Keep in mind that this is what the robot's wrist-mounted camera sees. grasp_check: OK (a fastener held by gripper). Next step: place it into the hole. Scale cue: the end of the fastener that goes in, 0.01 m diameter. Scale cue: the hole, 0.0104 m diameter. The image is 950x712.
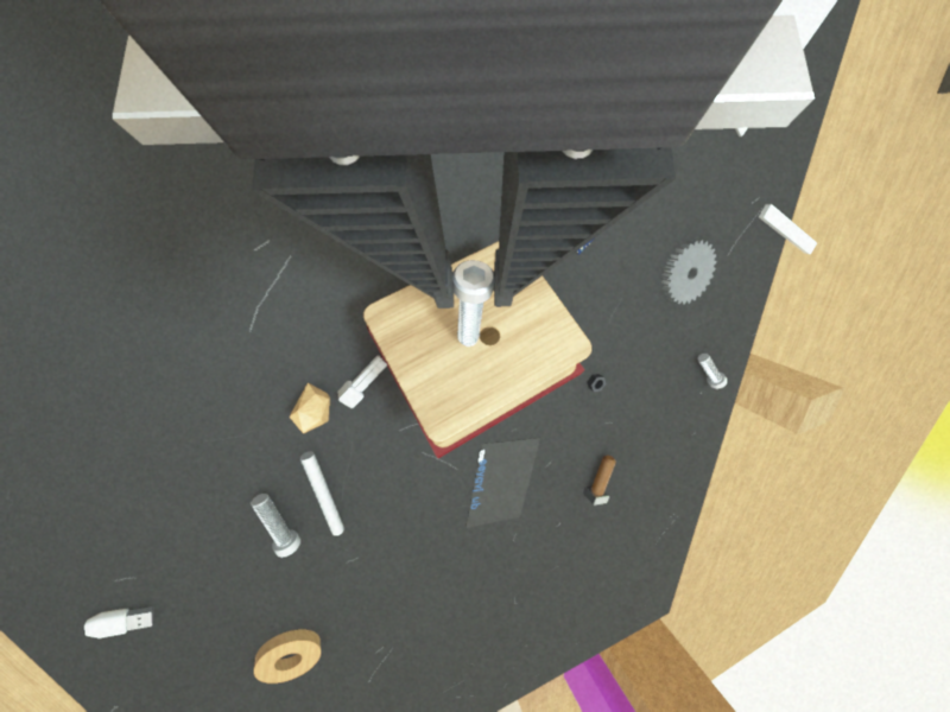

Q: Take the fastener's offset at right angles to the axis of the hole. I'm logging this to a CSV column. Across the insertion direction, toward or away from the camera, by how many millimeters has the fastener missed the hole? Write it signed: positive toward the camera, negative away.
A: 2.4

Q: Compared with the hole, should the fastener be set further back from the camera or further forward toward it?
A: Further back

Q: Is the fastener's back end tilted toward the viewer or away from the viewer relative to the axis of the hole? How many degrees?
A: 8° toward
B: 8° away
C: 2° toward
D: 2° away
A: B

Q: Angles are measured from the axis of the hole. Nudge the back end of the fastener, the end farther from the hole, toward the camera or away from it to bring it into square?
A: Toward the camera

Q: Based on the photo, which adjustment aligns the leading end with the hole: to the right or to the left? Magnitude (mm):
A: right, 10.1 mm

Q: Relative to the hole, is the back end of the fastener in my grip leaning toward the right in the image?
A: Yes

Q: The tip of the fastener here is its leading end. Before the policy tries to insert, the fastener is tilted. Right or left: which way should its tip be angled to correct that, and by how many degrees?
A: Right, 2 degrees
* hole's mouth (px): (489, 335)
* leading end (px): (468, 337)
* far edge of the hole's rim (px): (490, 325)
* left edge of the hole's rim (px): (478, 334)
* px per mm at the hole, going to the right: 2.1
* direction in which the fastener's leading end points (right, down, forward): [-0.07, 0.42, 0.90]
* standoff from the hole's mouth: 1.7 mm
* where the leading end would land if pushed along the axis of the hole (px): (468, 338)
